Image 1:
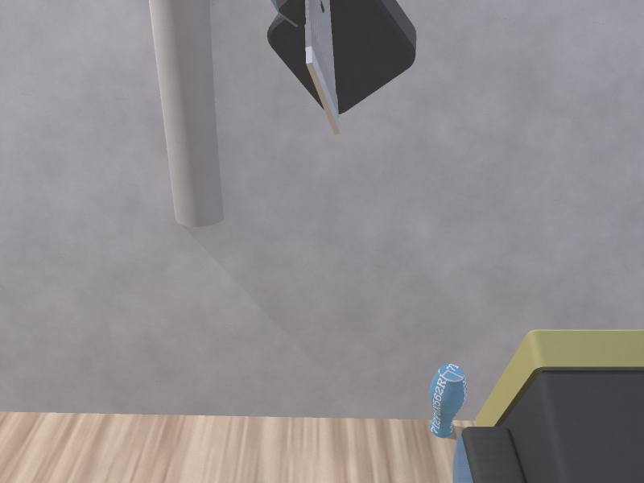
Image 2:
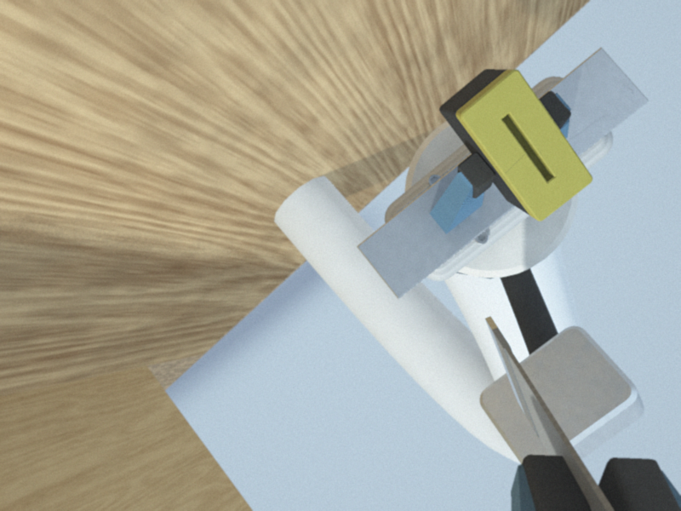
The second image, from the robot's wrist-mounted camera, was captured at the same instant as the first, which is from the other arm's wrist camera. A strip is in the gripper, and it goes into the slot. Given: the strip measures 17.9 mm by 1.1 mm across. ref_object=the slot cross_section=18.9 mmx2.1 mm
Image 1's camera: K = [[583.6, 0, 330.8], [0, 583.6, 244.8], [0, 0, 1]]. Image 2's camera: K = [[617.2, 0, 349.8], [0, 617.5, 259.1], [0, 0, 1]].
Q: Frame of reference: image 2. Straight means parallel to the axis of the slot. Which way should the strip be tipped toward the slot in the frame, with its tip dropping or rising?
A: dropping
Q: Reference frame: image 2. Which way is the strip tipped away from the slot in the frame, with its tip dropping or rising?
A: rising
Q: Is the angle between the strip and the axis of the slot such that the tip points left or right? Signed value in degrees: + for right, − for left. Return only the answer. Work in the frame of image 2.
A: 0
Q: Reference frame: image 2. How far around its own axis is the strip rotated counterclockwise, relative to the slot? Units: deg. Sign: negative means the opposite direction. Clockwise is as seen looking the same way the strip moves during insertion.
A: -16
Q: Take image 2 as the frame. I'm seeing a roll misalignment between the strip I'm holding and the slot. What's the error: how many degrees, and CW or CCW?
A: 16° CW
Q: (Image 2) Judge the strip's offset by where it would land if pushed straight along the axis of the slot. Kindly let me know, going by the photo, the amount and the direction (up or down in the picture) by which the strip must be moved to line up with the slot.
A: Up, 29.3 mm
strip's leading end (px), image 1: (324, 101)
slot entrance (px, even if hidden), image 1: (552, 380)
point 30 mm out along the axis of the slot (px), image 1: (515, 216)
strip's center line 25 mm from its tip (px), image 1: (319, 11)
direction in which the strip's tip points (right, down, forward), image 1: [0.05, 0.85, -0.53]
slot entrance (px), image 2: (529, 148)
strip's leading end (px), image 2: (504, 360)
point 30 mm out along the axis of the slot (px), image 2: (586, 168)
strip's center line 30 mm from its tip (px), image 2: (580, 485)
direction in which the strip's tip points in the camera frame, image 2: [-0.08, -0.36, 0.93]
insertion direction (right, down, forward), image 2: [-0.08, -0.30, 0.95]
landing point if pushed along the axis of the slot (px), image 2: (442, 271)
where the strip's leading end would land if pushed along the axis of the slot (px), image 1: (321, 349)
